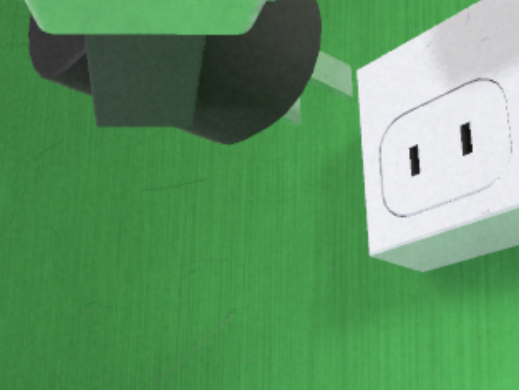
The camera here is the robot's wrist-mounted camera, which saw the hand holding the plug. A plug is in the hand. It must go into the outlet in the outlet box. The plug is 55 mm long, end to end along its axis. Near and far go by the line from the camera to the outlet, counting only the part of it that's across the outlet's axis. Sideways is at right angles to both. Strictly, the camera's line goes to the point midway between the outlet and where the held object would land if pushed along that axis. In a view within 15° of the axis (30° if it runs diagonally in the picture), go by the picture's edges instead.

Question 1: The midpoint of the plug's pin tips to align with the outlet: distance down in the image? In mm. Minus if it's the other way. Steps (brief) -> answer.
Leading end at [323, 98], outlet at [439, 150]
Gap along the axis ≈ 36.8 mm
Pushed straight in, it lands at [438, 150]
Its miss has a component of 1.1 px down in the image
Scale that way ≈ 4.89 px/mm
Offset = 1.1 / 4.89 = 0.2 mm
Answer: -0.2
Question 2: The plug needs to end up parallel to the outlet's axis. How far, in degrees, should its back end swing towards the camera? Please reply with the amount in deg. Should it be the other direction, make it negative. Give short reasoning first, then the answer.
Leading end at [323, 98]
20 mm back along its center line: [247, 62]
If it were straight, that would be at [246, 63]
The difference has a component of 0.2 px closer to the camera
At about 3.31 px/mm, that's 0.2 / 3.31 = 0.1 mm
Its back end leans asin(0.1 / 20) = 0° that way
Answer: 0
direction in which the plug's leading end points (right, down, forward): [0.81, 0.15, 0.57]
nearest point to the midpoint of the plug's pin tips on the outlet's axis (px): [324, 97]
